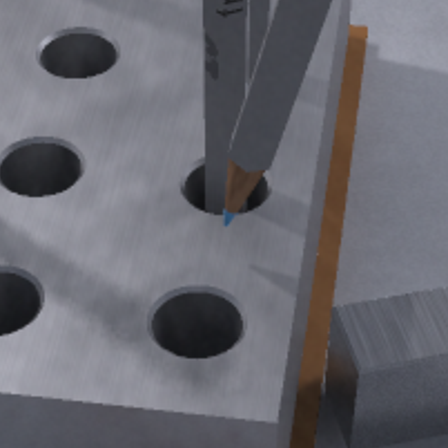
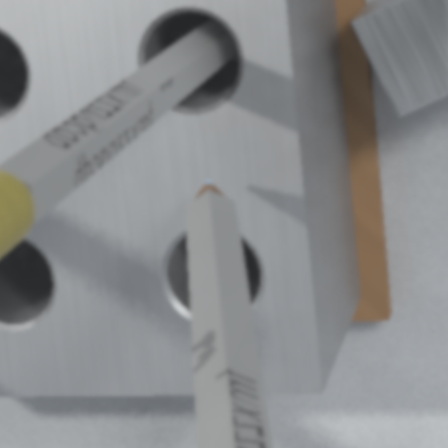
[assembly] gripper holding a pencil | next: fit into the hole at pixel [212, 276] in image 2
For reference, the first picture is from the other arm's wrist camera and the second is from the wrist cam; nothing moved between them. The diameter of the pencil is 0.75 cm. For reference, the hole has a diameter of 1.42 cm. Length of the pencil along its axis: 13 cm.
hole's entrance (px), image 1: (197, 321)
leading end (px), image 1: (225, 225)
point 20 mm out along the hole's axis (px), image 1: (195, 222)
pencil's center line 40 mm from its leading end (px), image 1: (296, 22)
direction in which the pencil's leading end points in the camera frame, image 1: [-0.23, 0.51, 0.83]
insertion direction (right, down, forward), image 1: [0.00, 0.60, 0.80]
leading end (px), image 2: (208, 182)
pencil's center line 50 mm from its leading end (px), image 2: (221, 314)
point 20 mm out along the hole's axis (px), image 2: (180, 321)
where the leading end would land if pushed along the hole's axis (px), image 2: (217, 172)
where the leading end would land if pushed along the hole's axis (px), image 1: (225, 253)
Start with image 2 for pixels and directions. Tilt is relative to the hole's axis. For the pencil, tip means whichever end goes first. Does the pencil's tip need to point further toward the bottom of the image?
Yes
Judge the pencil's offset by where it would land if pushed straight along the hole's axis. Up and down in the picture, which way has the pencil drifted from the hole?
Up
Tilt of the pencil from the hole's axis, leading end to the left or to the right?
left
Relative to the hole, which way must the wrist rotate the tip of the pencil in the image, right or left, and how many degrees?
Right, 14 degrees
